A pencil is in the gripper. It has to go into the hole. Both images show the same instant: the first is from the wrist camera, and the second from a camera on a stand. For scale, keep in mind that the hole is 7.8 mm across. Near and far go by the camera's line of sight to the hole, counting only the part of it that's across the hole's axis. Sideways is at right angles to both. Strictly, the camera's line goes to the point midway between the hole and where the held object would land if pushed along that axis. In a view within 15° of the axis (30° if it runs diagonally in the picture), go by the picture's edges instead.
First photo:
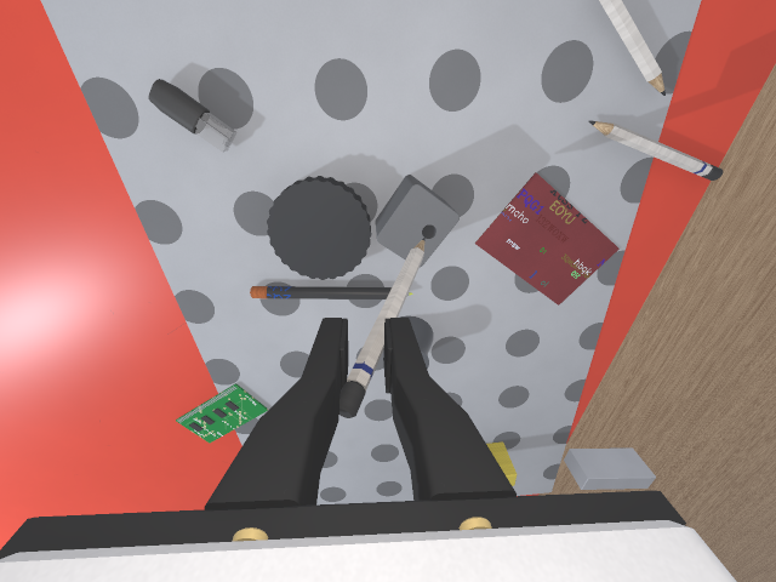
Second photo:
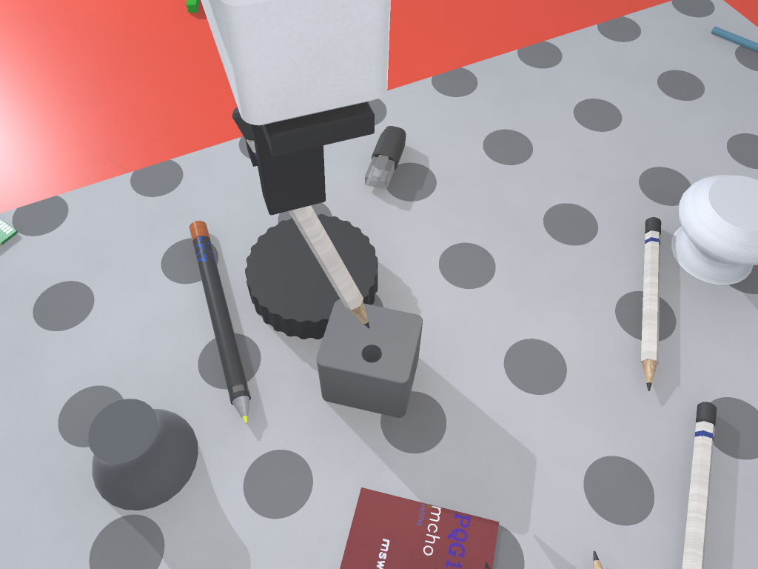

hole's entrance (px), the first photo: x=429, y=231
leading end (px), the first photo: x=424, y=238
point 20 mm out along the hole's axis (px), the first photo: x=436, y=244
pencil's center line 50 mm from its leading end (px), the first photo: x=392, y=308
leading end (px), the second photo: x=368, y=327
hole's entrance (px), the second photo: x=371, y=353
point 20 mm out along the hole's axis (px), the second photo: x=371, y=327
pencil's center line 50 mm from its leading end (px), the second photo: x=309, y=225
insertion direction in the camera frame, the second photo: [-0.01, 0.56, 0.83]
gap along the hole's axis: 12.0 mm
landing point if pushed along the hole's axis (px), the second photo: x=369, y=343
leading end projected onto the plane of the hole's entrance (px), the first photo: x=420, y=230
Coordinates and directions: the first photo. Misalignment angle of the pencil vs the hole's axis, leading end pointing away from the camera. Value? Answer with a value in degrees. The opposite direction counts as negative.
-2.5
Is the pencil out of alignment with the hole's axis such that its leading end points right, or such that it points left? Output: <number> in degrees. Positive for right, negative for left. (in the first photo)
27.7
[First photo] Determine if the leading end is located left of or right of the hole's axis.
left
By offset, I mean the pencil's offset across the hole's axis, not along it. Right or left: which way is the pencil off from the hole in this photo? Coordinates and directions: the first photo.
It's off to the left.
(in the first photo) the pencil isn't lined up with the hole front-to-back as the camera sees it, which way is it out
forward, toward the camera
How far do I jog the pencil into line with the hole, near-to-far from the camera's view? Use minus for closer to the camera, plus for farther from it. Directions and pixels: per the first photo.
+2.8 mm
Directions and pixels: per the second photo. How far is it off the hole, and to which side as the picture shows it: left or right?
1.0 mm to the left
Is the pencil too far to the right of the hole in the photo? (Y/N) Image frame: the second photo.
N
